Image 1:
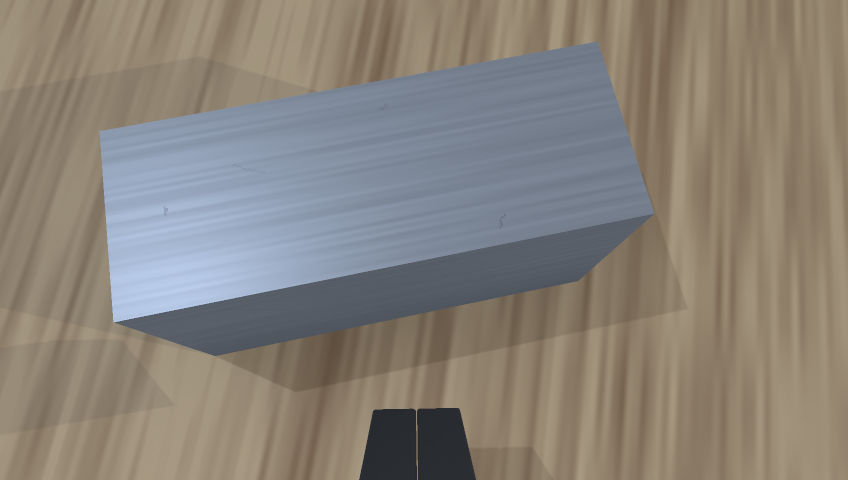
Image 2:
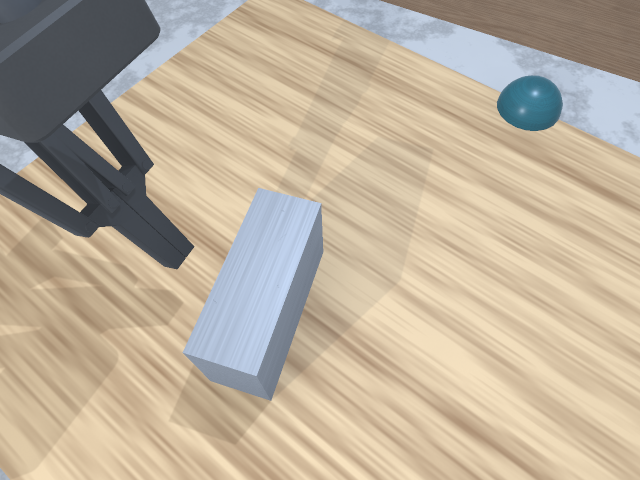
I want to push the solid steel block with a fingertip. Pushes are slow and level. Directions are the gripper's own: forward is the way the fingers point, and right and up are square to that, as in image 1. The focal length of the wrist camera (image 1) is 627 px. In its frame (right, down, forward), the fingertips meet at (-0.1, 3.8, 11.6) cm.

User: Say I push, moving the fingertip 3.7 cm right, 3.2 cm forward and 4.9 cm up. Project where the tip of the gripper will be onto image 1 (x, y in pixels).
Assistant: (588, 150)

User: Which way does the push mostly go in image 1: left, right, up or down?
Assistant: up

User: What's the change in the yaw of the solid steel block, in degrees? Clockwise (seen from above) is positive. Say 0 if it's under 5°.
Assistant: -24
